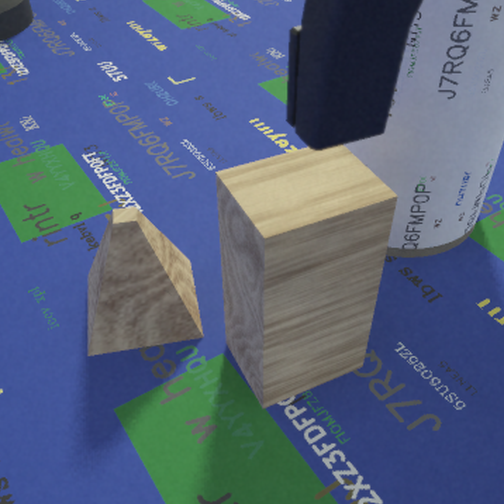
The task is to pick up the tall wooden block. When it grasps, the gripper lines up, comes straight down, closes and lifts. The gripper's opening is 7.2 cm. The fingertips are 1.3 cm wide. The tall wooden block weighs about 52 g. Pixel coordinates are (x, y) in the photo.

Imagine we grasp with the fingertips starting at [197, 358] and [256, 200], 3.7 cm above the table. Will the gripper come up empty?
Yes.
